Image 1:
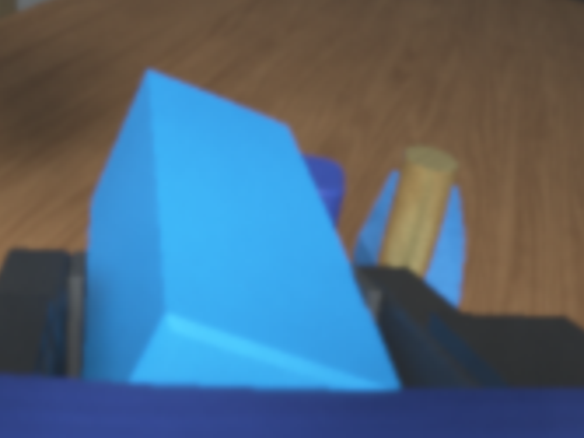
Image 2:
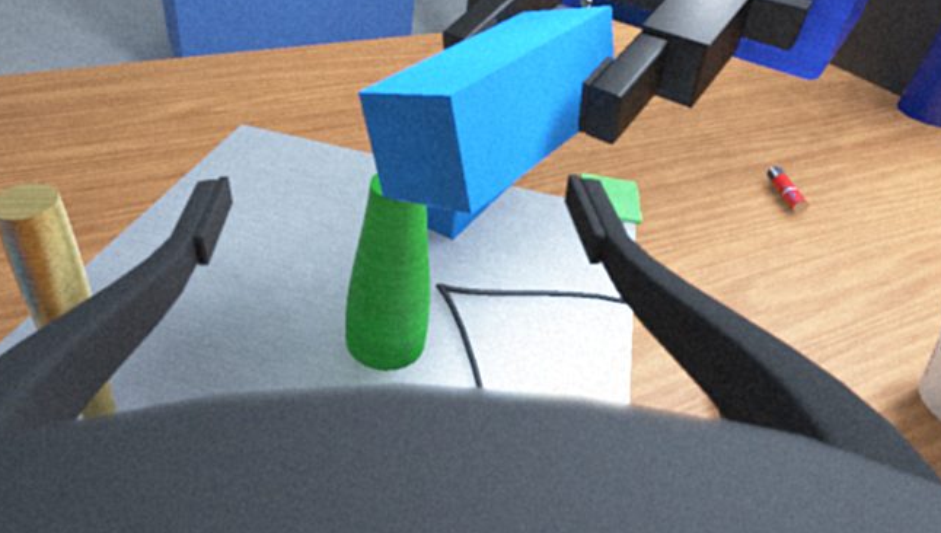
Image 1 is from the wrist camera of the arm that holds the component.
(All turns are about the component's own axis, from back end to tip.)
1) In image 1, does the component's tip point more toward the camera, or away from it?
Away

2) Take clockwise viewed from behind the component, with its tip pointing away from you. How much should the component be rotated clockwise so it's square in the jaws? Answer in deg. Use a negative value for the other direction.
-19
